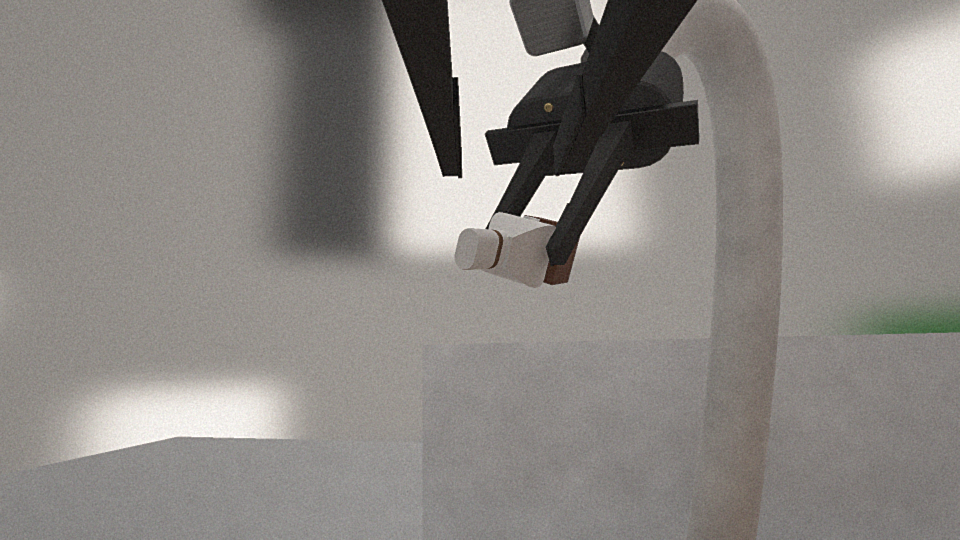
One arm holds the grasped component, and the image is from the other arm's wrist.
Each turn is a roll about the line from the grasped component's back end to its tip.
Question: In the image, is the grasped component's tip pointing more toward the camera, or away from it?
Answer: Toward
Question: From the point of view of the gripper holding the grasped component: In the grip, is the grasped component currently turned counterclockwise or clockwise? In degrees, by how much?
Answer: Counterclockwise, 15°
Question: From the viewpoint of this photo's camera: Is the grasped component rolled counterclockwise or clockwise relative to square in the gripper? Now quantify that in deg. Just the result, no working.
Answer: Clockwise, 15°
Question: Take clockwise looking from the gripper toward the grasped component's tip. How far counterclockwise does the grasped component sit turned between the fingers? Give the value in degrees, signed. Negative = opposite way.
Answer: 15
